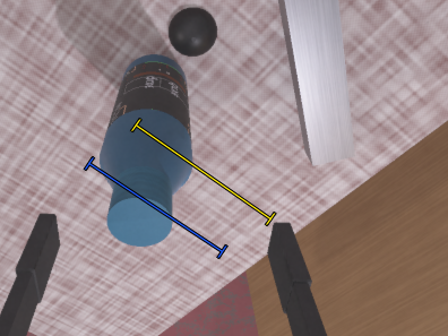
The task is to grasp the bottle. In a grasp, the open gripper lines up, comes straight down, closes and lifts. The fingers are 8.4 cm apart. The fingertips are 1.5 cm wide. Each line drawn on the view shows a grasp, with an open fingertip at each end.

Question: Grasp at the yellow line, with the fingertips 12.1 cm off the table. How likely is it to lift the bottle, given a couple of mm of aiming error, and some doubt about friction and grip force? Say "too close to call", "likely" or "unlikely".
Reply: unlikely
